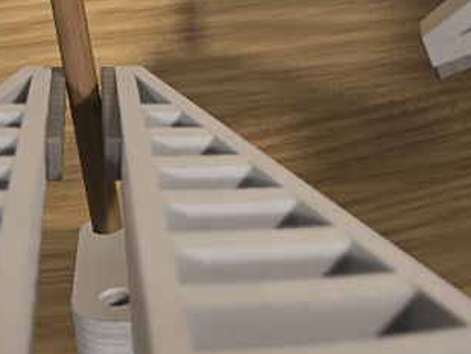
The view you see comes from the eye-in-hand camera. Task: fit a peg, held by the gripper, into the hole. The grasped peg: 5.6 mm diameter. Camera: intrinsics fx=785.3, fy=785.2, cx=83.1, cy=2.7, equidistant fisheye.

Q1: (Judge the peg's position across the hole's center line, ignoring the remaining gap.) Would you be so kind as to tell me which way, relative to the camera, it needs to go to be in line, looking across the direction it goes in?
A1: Away from the camera

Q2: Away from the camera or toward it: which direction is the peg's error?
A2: Toward the camera.

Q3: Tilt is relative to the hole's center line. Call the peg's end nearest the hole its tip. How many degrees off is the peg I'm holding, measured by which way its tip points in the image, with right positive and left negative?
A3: 4°

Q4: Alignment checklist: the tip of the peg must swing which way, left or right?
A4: left

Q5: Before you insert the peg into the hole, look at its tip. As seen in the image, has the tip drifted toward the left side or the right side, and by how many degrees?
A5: The right side, 4 degrees
